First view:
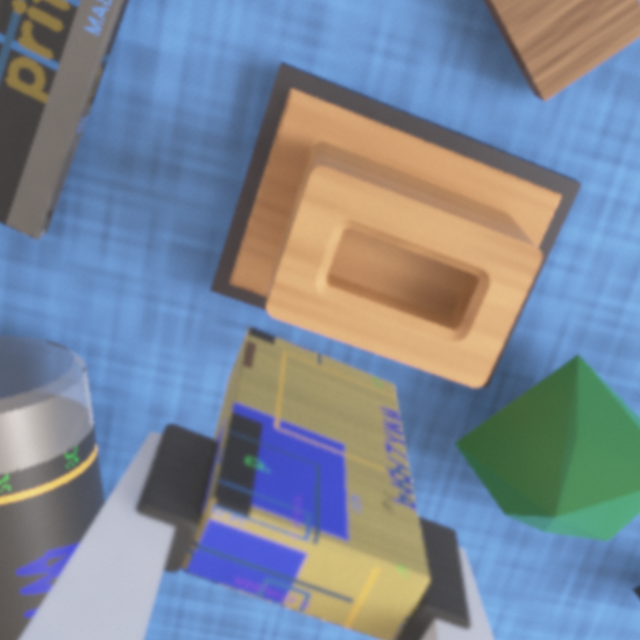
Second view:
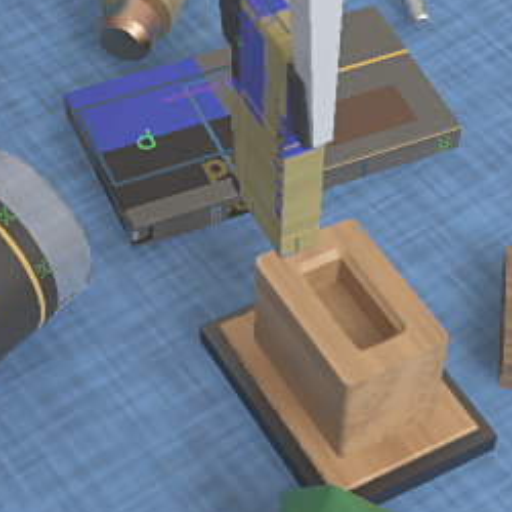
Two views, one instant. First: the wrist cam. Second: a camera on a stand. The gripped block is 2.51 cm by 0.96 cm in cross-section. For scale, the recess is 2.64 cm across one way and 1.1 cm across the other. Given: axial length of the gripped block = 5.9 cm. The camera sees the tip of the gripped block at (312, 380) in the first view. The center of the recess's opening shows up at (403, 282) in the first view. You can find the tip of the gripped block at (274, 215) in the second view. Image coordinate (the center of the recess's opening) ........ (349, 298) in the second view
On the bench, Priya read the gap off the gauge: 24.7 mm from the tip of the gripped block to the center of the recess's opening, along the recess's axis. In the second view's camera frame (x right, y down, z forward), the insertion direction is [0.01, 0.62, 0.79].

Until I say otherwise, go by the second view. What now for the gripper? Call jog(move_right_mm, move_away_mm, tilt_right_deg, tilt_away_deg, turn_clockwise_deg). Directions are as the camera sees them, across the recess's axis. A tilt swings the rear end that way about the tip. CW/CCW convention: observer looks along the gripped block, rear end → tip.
jog(18.4, -2.4, 0, 0, -3)
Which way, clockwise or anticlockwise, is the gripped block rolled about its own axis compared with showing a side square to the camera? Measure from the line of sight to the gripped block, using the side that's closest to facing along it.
anticlockwise
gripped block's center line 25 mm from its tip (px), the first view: (310, 445)
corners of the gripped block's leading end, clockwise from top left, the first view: (252, 328), (390, 384), (369, 429), (233, 375)
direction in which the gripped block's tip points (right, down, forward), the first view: [-0.03, -0.46, 0.89]
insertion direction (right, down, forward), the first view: [-0.03, -0.46, 0.89]
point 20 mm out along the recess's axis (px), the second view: (354, 242)
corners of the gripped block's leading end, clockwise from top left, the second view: (234, 186), (267, 174), (315, 245), (281, 258)
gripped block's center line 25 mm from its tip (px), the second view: (276, 136)
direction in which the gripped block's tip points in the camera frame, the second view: [0.01, 0.62, 0.79]
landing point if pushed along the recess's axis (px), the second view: (272, 286)
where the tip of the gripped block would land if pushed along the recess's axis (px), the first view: (313, 331)
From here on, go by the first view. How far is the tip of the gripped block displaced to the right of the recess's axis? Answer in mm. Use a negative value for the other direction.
-17.1
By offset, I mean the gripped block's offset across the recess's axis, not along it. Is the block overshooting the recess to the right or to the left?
left
